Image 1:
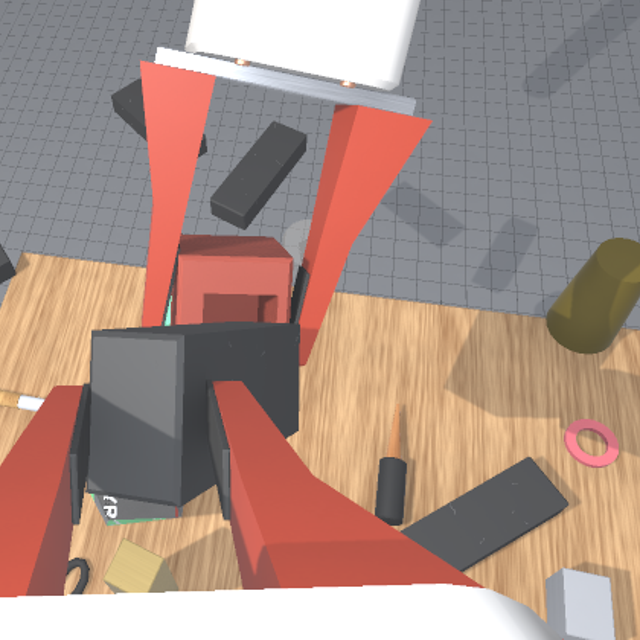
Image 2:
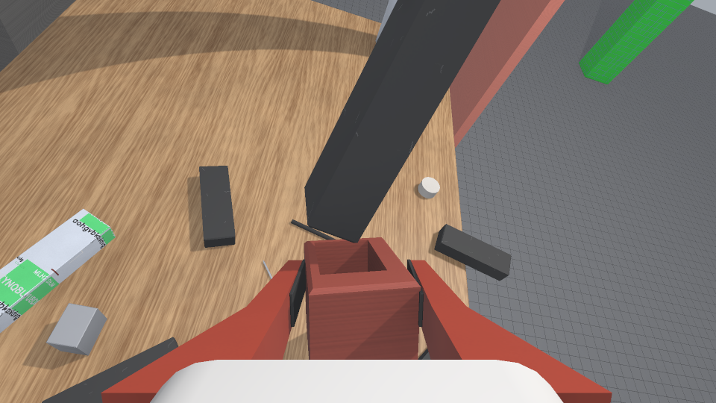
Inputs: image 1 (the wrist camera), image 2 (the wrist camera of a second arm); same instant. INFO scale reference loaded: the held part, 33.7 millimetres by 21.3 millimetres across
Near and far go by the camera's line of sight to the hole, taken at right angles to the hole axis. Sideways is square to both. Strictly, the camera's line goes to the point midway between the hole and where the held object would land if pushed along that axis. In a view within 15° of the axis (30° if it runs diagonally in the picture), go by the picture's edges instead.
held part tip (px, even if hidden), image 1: (267,374)
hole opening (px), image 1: (238,347)
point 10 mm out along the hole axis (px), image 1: (242,357)
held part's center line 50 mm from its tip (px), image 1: (217,389)
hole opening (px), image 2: (347,255)
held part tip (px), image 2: (327,215)
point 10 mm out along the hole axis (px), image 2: (346,232)
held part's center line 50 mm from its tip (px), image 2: (385,108)
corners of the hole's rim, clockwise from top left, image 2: (314,242), (367,239), (387,270), (319,274)
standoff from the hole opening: 1.70 cm
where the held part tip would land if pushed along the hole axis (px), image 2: (328,253)
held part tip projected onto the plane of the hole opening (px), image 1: (259,356)
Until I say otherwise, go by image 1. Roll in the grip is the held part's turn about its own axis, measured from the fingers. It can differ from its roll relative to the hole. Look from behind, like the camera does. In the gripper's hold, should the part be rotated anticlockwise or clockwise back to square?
It should be rotated anticlockwise by 4 degrees.
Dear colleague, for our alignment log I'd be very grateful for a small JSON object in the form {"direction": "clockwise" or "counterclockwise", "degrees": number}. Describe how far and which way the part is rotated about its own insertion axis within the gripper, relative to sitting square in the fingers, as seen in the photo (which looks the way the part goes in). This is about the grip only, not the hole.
{"direction": "clockwise", "degrees": 4}
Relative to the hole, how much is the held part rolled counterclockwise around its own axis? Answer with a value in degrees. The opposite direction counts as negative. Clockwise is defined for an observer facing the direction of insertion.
3
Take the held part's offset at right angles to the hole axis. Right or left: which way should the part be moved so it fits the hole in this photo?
left
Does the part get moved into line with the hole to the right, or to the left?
left
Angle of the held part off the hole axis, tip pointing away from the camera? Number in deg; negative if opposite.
24
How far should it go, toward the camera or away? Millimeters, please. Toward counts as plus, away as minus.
+6.2 mm
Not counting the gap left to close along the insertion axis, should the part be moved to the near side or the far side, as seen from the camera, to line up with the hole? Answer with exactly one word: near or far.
near
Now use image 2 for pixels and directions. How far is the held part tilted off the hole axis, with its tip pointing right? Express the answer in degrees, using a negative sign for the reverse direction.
-27
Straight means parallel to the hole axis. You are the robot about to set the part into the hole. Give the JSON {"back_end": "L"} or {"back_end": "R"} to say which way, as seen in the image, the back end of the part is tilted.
{"back_end": "R"}
